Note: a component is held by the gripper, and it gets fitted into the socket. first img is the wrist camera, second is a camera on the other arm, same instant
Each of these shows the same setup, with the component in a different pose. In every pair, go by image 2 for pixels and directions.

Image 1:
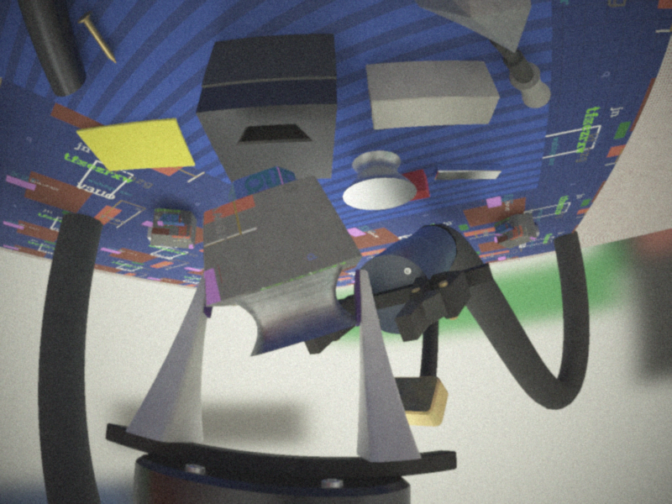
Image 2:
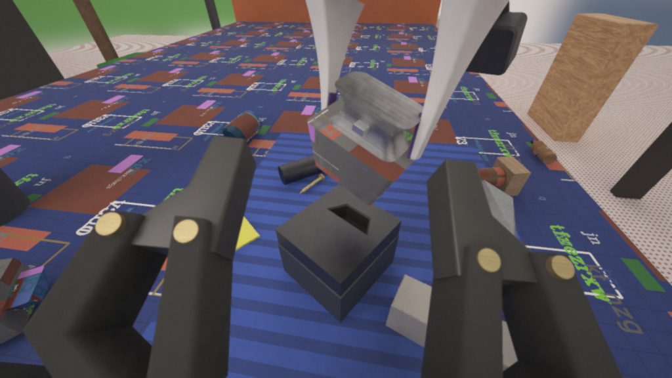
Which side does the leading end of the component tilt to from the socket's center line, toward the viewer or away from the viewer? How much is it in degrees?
Away, 14 degrees

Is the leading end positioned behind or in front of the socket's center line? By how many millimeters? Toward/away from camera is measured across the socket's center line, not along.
Behind, 6 mm

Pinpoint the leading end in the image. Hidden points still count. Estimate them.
(351, 183)

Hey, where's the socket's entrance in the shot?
(352, 215)

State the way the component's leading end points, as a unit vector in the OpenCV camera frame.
[-0.14, 0.57, 0.81]

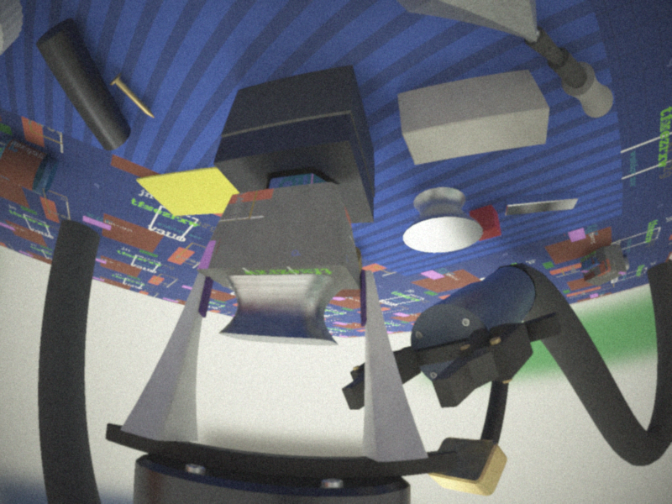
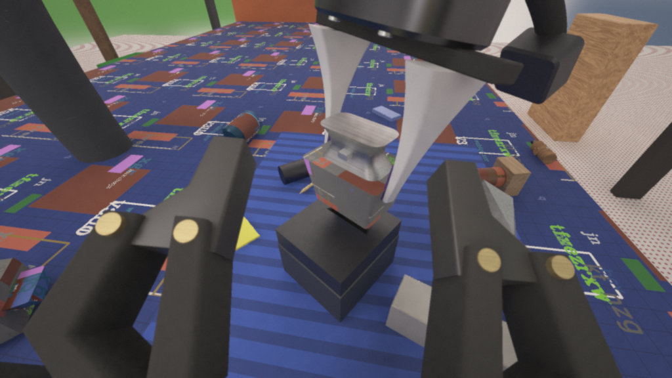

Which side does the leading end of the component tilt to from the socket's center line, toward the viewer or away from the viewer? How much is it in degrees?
0 degrees

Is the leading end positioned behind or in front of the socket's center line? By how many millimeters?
0 mm

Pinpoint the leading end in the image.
(353, 214)

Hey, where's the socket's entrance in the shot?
(352, 215)

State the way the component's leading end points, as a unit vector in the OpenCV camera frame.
[0.01, 0.76, 0.65]

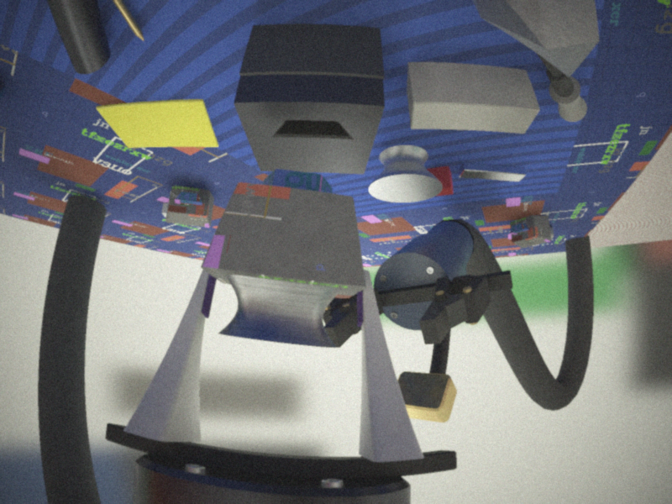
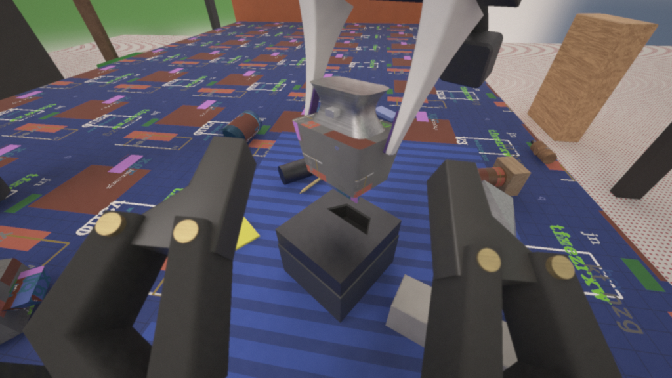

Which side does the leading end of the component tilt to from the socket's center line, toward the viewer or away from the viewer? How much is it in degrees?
Toward, 6 degrees

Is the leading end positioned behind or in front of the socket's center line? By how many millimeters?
Behind, 1 mm

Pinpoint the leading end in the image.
(345, 190)

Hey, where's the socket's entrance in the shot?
(352, 215)

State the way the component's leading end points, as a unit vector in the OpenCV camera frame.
[0.01, 0.82, 0.57]

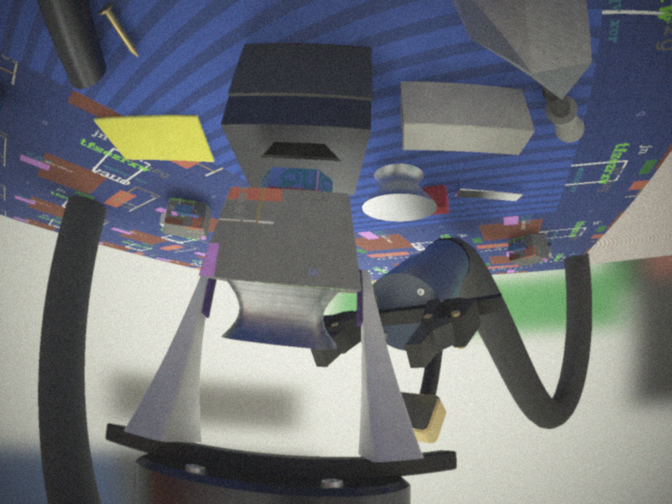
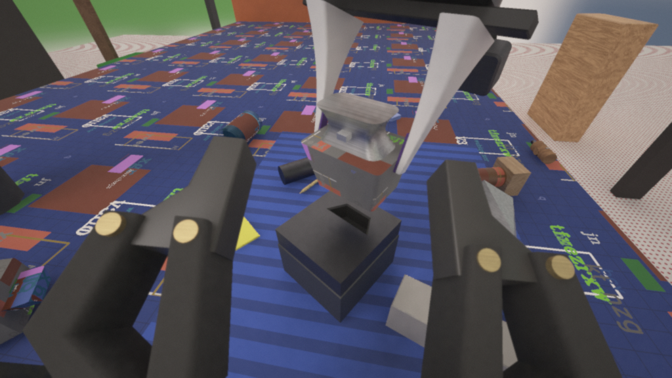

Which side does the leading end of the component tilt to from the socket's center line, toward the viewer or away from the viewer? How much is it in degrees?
Away, 2 degrees

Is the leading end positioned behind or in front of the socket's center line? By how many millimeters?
Behind, 4 mm

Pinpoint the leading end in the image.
(357, 198)

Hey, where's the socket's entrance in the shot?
(352, 215)

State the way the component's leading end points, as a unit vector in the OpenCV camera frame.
[0.07, 0.74, 0.67]

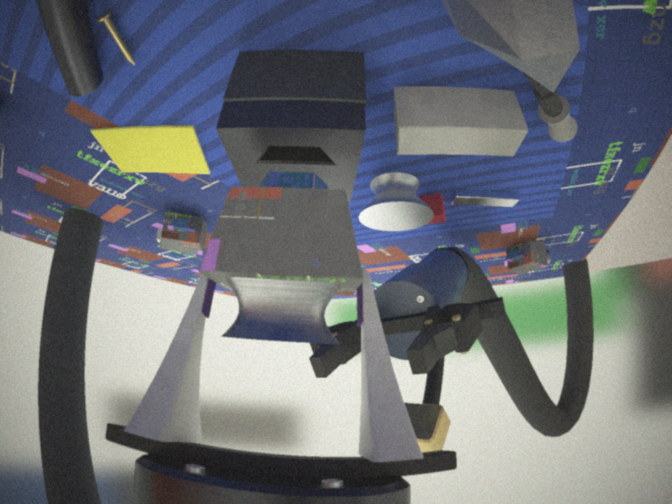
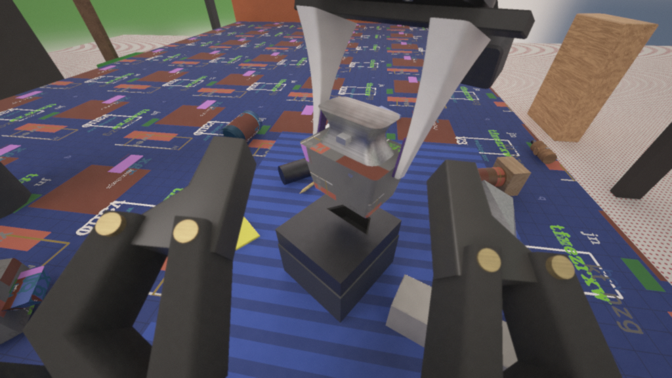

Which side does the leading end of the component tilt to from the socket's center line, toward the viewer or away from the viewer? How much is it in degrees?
0 degrees

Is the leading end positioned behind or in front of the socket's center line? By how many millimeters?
0 mm

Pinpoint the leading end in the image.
(352, 204)

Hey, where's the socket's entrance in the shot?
(352, 215)

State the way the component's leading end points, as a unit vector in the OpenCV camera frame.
[0.01, 0.76, 0.65]
